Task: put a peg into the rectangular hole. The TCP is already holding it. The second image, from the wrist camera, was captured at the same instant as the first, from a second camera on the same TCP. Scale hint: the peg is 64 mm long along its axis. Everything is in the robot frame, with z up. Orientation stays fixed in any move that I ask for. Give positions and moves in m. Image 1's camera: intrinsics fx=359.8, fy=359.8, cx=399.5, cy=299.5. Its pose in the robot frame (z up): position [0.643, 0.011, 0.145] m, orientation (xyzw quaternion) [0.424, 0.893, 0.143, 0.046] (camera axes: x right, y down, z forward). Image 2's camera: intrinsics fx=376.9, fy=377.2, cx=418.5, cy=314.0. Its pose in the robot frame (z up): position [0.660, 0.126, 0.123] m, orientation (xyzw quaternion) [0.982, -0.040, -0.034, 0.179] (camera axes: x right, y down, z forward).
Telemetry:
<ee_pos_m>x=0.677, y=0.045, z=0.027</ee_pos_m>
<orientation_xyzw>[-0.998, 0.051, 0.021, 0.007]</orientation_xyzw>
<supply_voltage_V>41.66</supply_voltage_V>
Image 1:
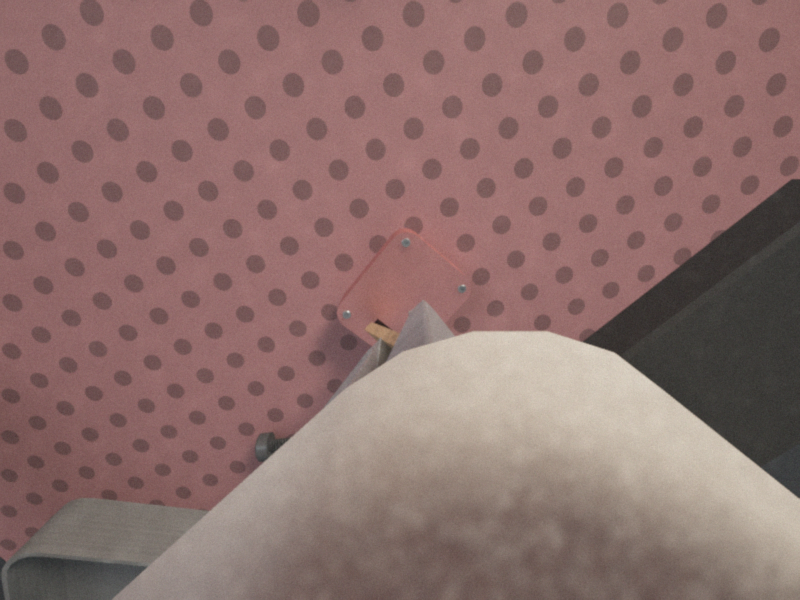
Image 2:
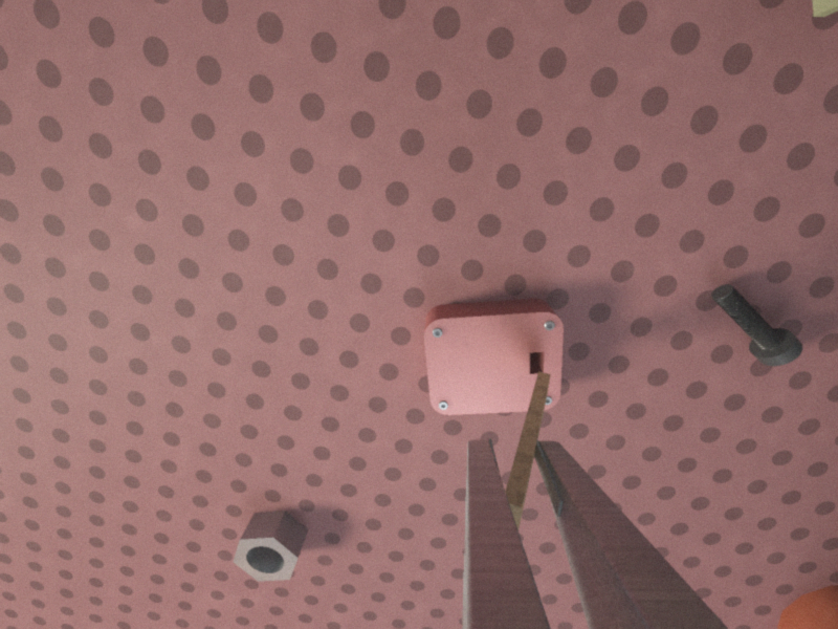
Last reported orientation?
[-0.998, 0.051, 0.021, 0.007]

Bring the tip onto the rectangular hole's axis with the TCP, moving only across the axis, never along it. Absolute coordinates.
x=0.677, y=0.049, z=0.027
